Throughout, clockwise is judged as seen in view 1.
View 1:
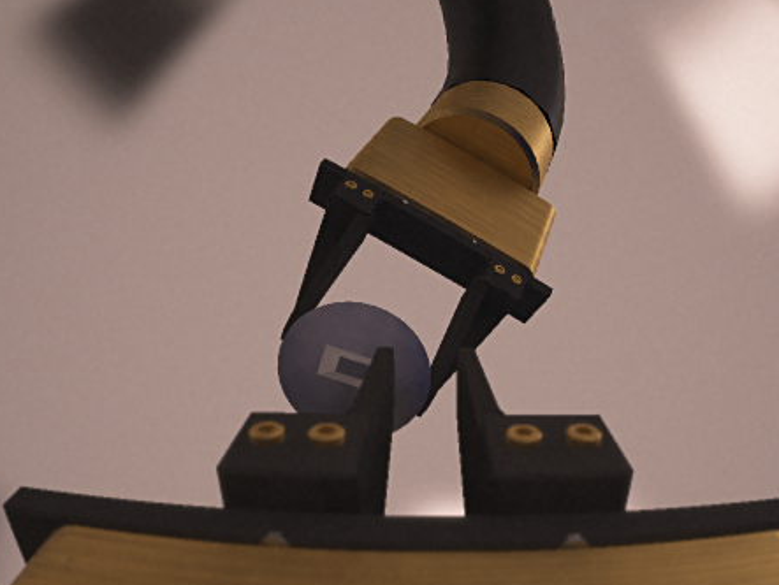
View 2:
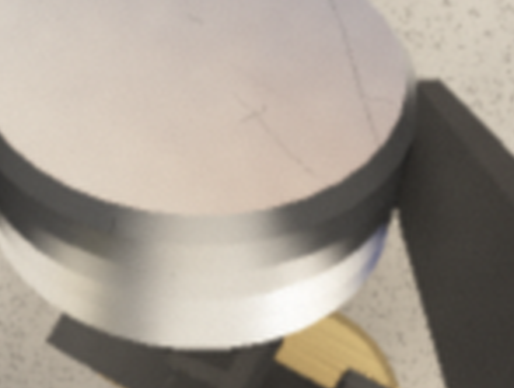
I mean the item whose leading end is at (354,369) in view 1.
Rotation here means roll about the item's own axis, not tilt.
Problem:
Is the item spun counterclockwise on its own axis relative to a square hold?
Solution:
Yes
